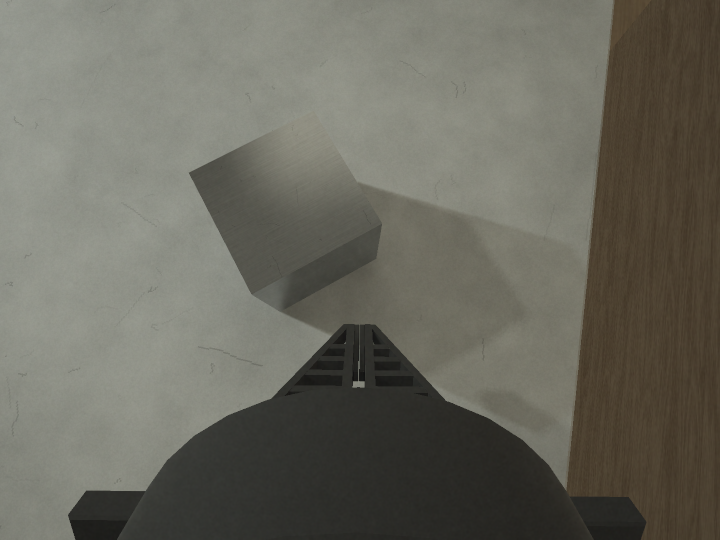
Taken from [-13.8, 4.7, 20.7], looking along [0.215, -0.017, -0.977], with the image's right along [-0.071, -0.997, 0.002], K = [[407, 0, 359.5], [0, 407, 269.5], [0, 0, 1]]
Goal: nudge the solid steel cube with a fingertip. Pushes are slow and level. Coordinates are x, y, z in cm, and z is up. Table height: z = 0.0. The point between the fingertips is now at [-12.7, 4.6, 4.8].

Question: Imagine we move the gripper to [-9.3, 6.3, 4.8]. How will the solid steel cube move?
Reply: It slides along with almost no turn.

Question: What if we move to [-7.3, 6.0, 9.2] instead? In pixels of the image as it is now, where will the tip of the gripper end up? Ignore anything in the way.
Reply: [301, 146]

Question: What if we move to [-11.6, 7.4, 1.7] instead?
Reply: [298, 314]
